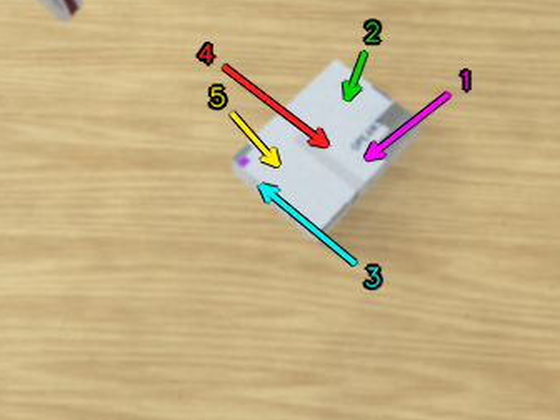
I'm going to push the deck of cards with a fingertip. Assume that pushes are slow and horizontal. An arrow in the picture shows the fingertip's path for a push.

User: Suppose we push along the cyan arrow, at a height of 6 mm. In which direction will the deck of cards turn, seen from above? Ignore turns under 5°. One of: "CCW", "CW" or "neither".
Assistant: CW
